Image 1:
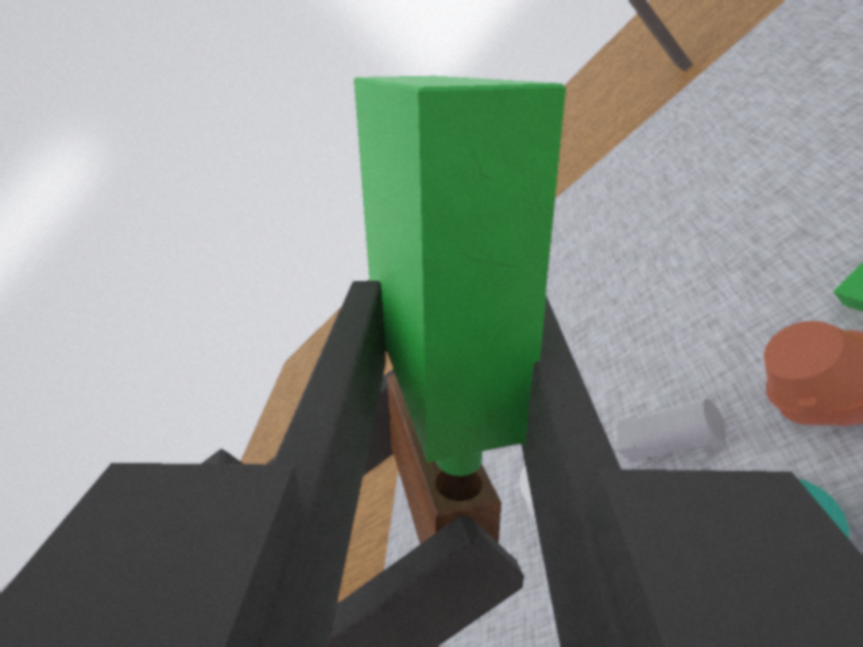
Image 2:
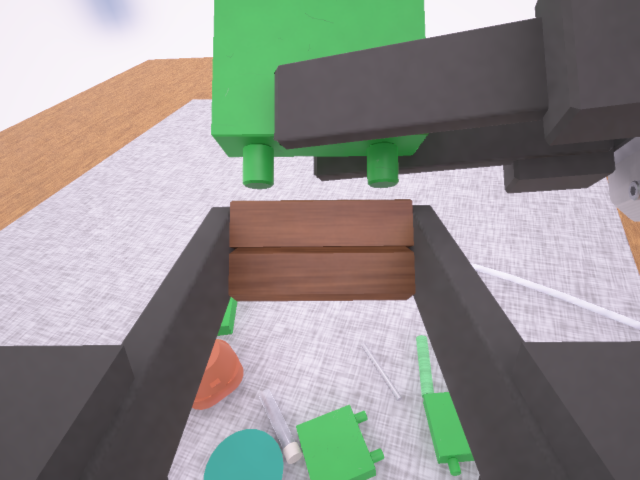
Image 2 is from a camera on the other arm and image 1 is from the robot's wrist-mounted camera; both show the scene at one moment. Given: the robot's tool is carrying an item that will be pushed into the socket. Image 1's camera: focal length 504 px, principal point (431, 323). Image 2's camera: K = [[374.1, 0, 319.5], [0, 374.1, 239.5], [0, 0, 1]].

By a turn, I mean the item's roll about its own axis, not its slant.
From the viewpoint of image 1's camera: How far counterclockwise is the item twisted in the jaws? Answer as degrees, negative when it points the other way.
16

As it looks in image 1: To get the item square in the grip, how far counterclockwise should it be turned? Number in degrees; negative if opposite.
-16
